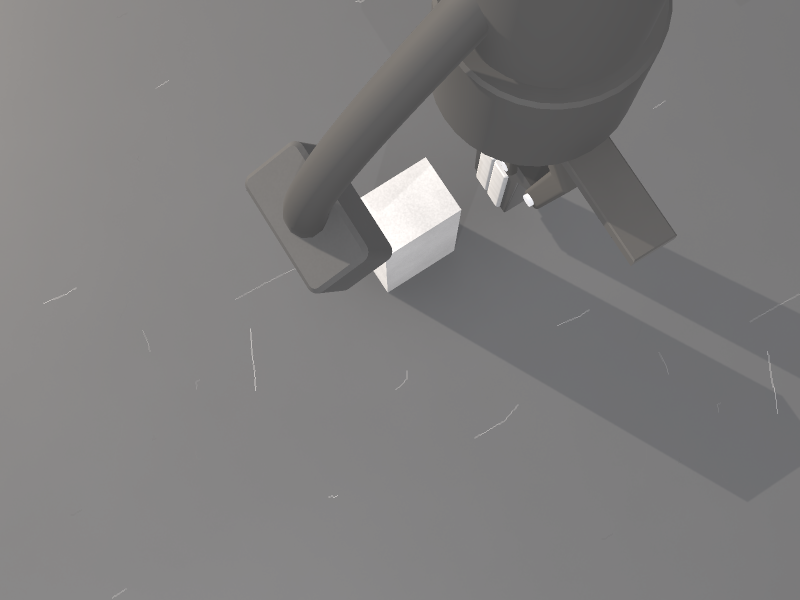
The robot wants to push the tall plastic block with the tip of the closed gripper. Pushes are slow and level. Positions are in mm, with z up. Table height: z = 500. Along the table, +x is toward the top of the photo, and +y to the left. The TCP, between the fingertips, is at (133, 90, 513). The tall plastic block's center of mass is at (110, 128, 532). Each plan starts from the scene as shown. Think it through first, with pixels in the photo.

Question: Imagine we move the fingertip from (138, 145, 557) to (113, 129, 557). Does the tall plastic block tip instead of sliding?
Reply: Center of mass: (405, 228)
Path: (357, 135) to (401, 201)
The push is 57 mm up, and the edge of the base is 12 mm past the center of mass.
Tipping takes table friction over about 0.2, and most tables have more.
Answer: Yes.

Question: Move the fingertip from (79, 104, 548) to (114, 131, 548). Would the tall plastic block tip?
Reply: Center of mass: (405, 228)
Path: (473, 300) to (396, 206)
The push is 48 mm up, and the edge of the base is 12 mm past the center of mass.
Tipping takes table friction over about 0.2, and most tables have more.
Answer: Yes.
